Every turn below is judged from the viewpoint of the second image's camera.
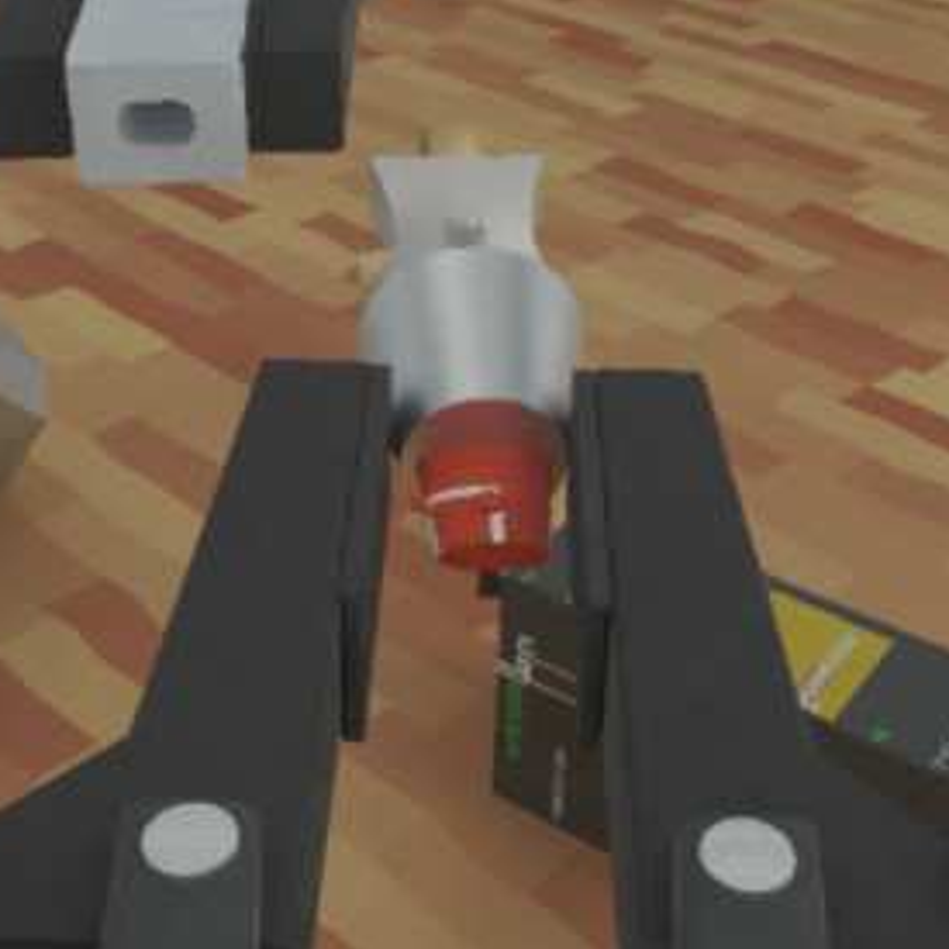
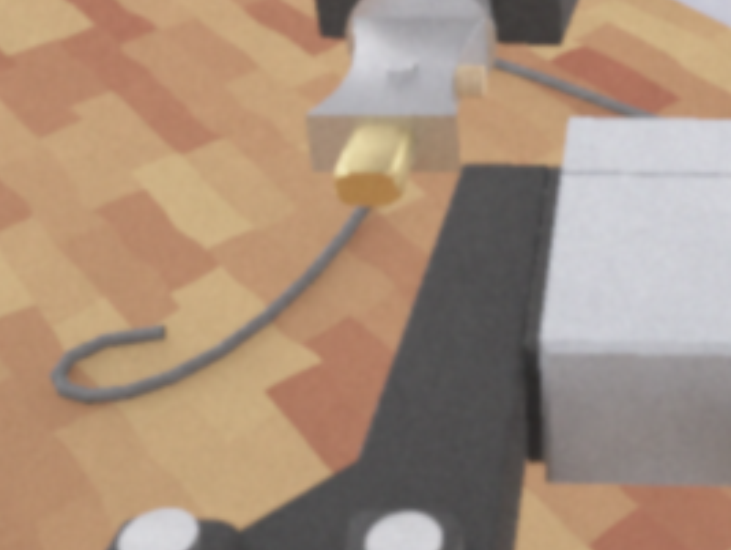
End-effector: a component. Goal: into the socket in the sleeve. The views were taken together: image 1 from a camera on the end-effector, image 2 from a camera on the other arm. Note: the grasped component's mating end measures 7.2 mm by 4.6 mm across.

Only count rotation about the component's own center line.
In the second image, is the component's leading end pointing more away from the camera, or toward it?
toward

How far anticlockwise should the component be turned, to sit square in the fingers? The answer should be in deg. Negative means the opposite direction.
0
